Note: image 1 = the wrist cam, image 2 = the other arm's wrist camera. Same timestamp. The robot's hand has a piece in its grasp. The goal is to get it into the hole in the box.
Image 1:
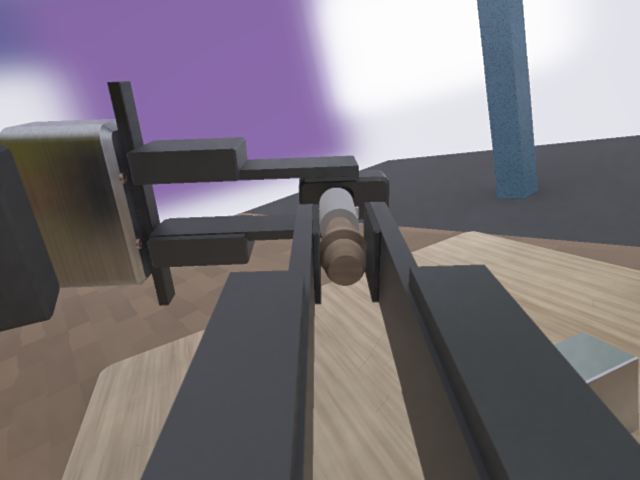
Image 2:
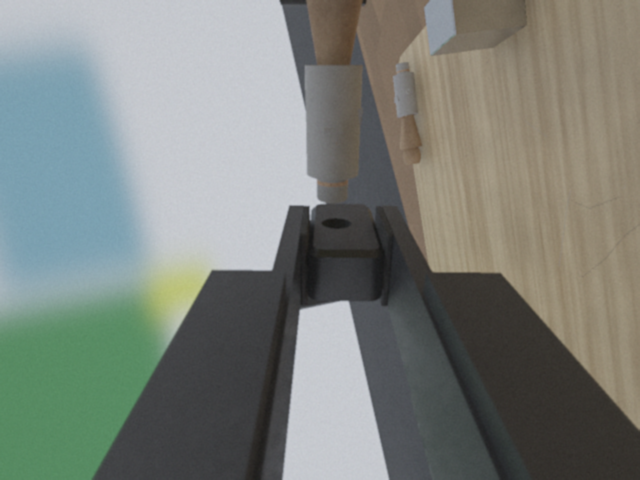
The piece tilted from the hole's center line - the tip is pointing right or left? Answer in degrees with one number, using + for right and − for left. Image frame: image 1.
1
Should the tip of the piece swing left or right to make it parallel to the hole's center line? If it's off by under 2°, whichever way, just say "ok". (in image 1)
ok
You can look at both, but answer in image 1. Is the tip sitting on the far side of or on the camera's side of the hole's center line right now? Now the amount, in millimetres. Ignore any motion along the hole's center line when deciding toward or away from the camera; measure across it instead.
Camera's side, 3 mm
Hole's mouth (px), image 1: [344, 196]
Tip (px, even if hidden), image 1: [335, 199]
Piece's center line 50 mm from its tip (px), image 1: [341, 239]
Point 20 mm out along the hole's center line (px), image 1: [347, 208]
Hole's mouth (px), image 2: [336, 223]
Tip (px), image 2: [332, 198]
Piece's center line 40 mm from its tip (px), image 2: [333, 54]
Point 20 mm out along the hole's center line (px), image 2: [337, 162]
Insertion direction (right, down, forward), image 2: [0.00, 0.91, 0.41]
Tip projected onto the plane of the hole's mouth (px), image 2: [331, 228]
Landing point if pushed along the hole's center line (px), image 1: [334, 193]
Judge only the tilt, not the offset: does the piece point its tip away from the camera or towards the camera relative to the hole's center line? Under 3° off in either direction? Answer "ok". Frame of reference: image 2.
ok
